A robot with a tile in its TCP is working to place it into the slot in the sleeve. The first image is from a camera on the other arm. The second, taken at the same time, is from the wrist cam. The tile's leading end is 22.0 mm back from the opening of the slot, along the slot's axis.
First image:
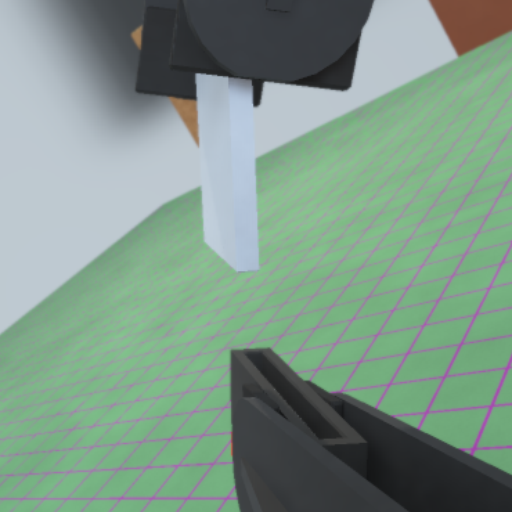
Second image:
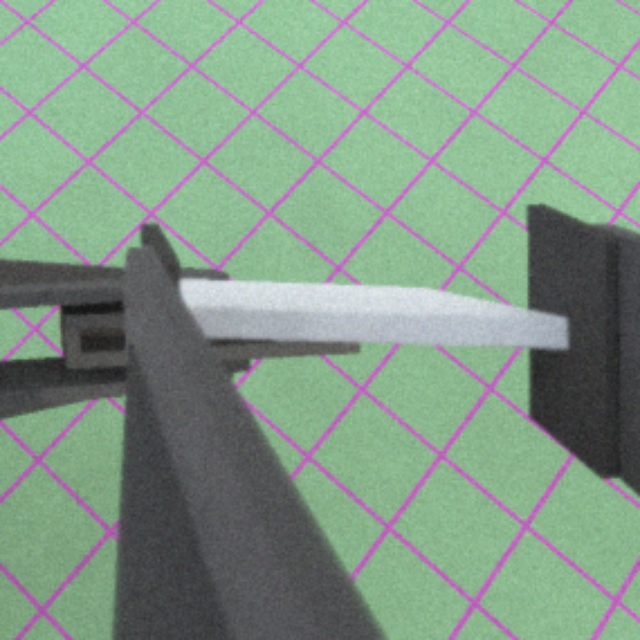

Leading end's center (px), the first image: (227, 254)
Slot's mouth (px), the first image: (286, 387)
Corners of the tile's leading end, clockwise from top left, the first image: (204, 242), (220, 241), (259, 271), (236, 273)
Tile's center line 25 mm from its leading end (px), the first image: (220, 99)
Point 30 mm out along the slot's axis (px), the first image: (288, 206)
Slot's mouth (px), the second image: (212, 334)
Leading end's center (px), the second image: (276, 294)
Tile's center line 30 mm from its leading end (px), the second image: (354, 320)
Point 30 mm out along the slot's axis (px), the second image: (255, 373)
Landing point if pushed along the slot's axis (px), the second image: (242, 276)
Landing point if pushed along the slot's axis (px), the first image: (228, 380)

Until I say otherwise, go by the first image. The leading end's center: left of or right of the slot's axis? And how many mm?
Left, 9.5 mm

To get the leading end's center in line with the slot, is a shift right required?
Yes

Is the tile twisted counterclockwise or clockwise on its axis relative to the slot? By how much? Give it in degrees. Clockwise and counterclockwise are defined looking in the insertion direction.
Clockwise, 5°

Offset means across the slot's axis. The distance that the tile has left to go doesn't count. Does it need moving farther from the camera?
No.

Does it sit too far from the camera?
Yes.

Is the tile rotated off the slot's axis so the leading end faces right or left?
Right

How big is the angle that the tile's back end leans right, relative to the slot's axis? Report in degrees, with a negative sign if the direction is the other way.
-2

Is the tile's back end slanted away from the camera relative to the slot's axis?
Yes

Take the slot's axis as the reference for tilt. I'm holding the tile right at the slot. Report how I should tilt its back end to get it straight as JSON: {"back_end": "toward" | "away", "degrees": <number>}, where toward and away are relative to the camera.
{"back_end": "toward", "degrees": 2}

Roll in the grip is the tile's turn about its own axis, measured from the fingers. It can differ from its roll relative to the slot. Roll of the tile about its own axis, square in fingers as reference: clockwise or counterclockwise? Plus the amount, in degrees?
Clockwise, 5°

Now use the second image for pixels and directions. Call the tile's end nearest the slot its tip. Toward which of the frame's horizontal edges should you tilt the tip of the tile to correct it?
Toward the top edge

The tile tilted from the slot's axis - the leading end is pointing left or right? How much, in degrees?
Left, 2°

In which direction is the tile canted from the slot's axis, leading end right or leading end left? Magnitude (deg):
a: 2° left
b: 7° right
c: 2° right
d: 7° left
a
